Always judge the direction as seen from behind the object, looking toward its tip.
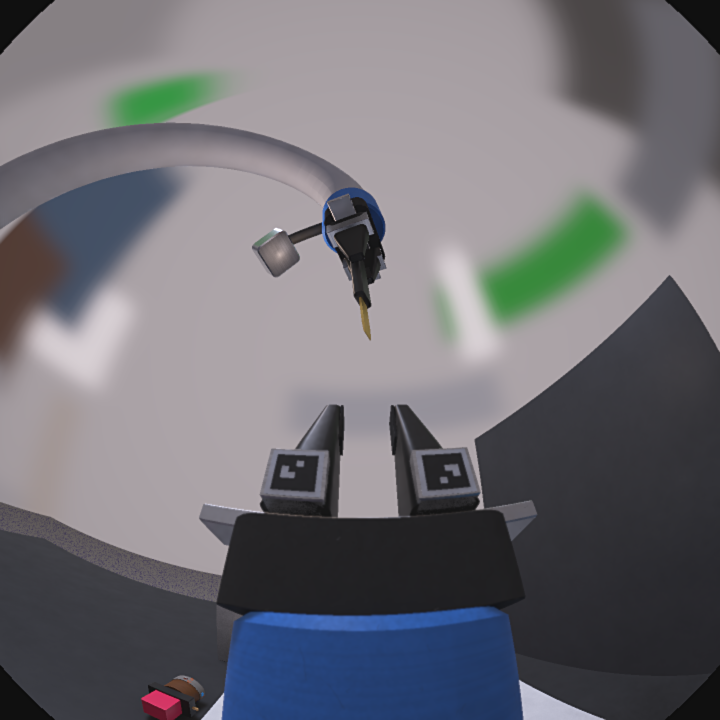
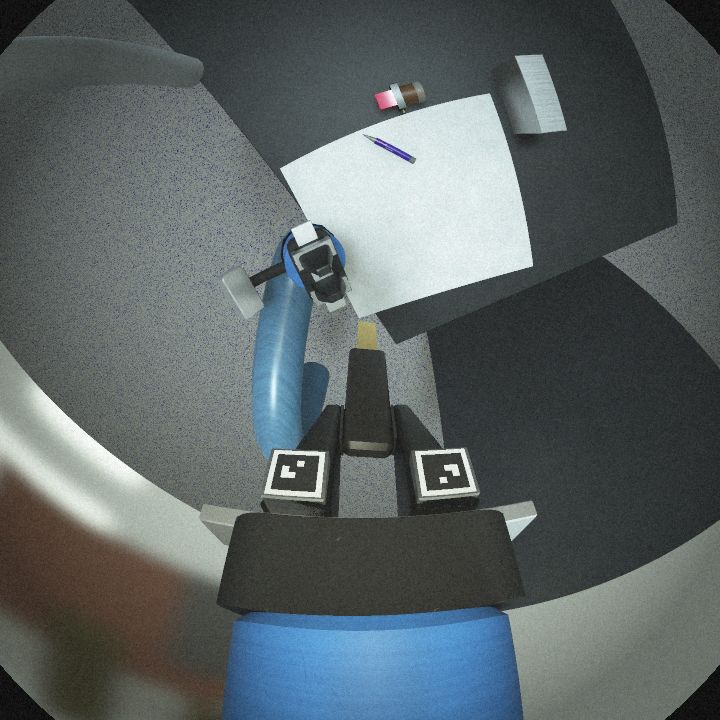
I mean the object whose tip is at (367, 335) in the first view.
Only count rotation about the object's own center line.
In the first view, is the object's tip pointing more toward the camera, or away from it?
Toward
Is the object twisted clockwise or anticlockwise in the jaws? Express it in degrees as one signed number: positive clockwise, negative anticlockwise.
5
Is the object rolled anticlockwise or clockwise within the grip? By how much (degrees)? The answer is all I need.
5 deg clockwise
